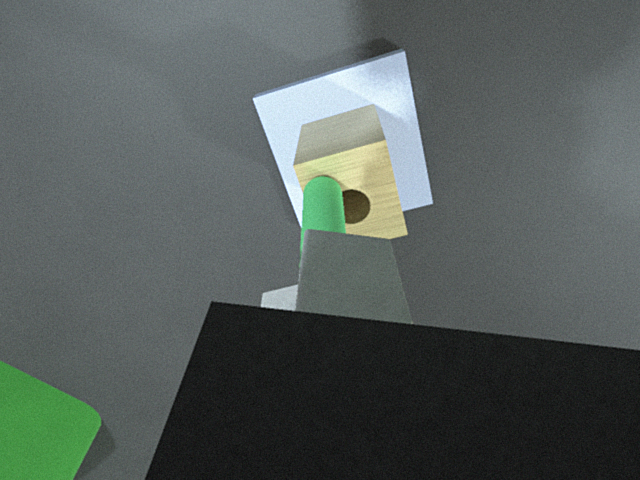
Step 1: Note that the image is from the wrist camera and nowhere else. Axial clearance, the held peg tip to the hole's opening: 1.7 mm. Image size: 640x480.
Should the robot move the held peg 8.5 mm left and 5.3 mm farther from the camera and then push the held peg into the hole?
Not yet. That move goes the wrong way. Tilt the held peg's tail end 3 degrees closer to the camera, pivoting on its leading end. Shift the held peg 8.5 mm right and 5.3 mm farther from the camera. Then guide it straight in.
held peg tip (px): (322, 194)
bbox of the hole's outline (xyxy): [331, 189, 370, 223]
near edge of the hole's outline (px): (351, 189)
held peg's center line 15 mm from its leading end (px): (323, 221)
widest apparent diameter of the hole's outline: 39 px
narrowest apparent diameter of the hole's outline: 35 px
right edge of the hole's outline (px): (370, 206)
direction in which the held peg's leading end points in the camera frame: [-0.02, -0.57, 0.82]
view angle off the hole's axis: 27 degrees
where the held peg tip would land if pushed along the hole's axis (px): (322, 191)
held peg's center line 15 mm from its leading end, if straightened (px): (321, 218)
